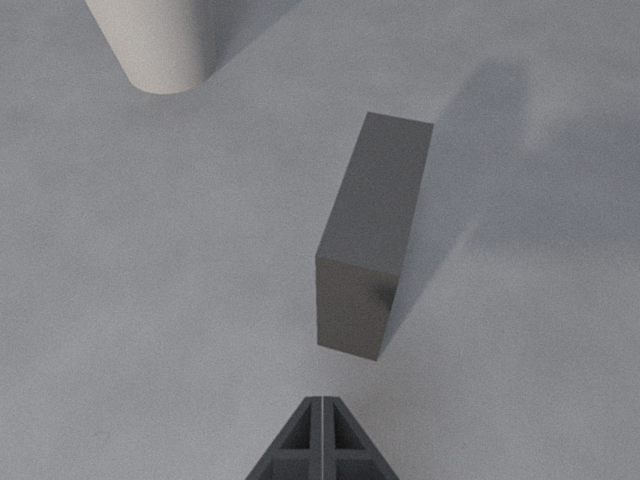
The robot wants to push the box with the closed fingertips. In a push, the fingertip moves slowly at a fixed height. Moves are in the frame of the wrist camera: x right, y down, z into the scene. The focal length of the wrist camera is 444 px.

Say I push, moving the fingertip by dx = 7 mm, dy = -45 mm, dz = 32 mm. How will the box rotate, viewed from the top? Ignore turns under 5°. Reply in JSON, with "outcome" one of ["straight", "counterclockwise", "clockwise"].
{"outcome": "clockwise"}

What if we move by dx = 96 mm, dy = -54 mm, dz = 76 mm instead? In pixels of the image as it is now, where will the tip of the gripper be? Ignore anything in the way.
[554, 217]

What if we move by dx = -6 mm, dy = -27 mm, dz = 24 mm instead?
[300, 298]

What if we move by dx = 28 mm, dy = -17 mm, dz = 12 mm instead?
[424, 345]
